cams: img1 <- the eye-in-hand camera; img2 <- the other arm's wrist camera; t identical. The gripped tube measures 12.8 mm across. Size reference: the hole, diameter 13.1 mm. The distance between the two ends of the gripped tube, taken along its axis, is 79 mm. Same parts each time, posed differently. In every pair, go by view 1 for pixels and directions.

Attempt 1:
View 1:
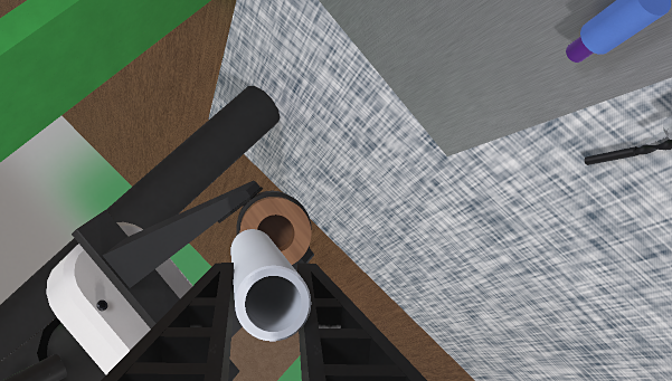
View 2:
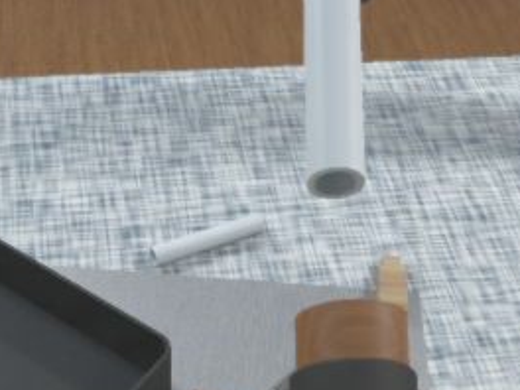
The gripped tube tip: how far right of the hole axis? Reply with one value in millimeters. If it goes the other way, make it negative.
-8

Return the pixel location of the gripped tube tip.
(252, 250)

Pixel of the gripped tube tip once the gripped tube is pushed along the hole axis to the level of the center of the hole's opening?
(251, 239)

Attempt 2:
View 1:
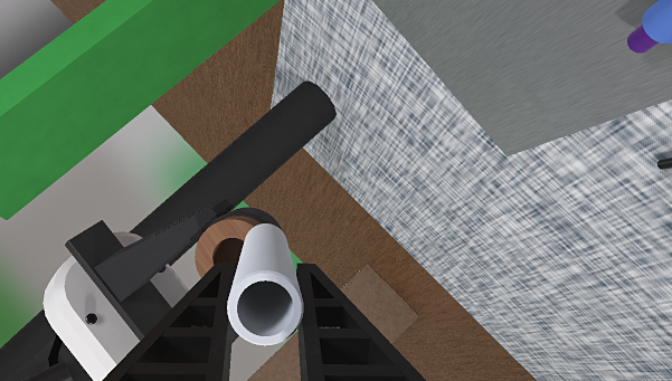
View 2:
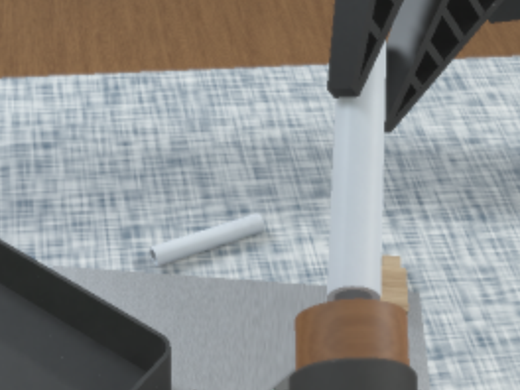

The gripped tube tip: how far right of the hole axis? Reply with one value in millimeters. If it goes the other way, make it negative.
12

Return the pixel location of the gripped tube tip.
(265, 244)

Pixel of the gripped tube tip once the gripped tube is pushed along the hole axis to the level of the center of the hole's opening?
(269, 240)

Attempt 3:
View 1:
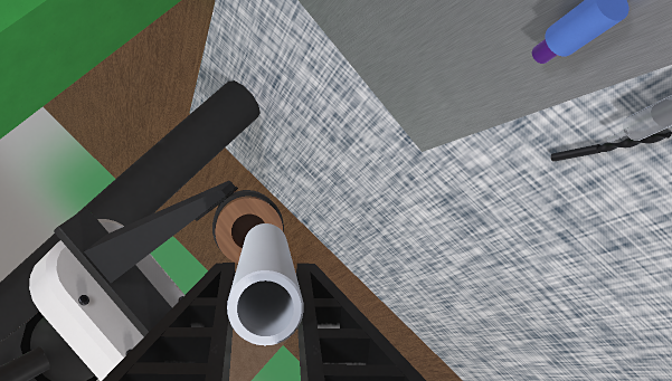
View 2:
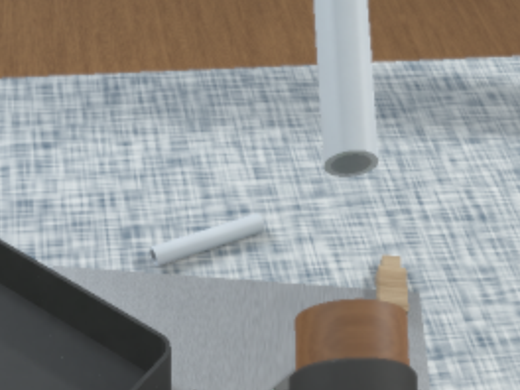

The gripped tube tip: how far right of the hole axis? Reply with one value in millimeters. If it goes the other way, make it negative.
4

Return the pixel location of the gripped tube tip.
(265, 244)

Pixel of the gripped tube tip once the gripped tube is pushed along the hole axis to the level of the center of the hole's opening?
(259, 230)

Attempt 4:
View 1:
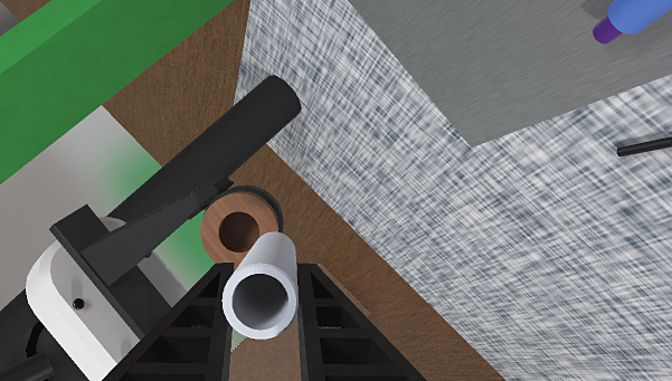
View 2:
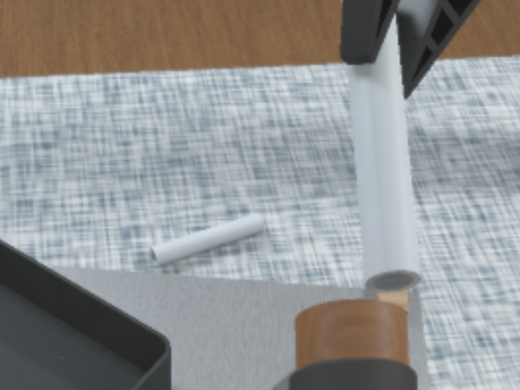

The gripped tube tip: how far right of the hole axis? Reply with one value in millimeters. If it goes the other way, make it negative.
11

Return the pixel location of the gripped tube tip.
(274, 253)

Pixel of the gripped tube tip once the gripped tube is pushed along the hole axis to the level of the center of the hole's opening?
(275, 248)

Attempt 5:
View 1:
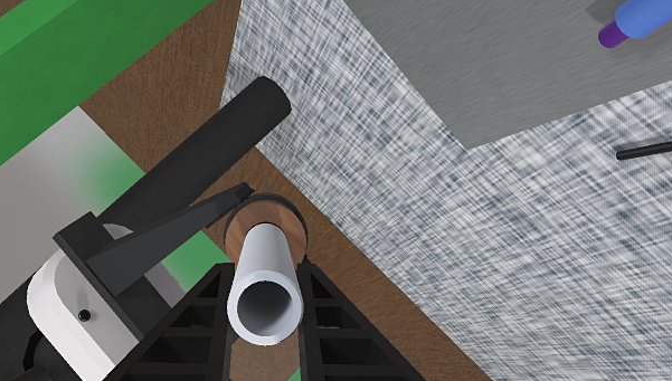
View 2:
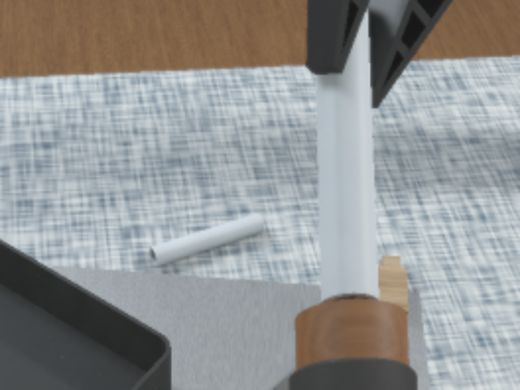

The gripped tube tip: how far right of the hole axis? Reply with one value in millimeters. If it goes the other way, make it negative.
0

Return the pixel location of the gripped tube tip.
(265, 244)

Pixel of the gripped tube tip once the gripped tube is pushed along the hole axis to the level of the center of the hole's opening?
(265, 243)

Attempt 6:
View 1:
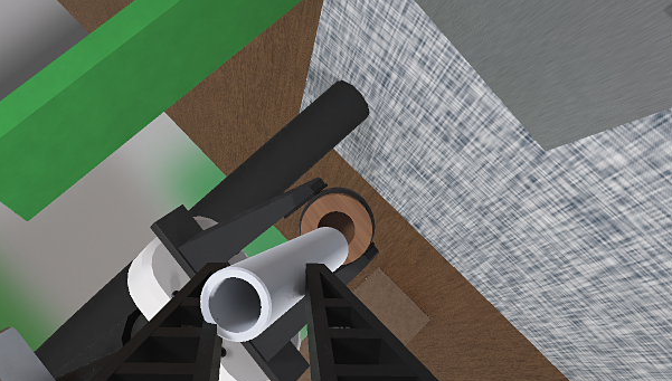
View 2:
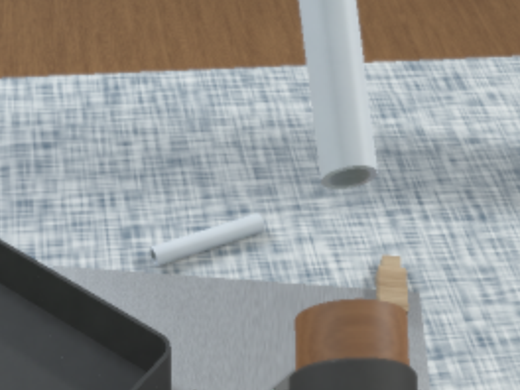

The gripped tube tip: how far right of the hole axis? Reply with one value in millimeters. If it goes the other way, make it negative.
-2

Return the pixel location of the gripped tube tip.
(326, 248)

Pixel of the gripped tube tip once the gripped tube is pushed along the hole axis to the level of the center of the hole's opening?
(329, 236)
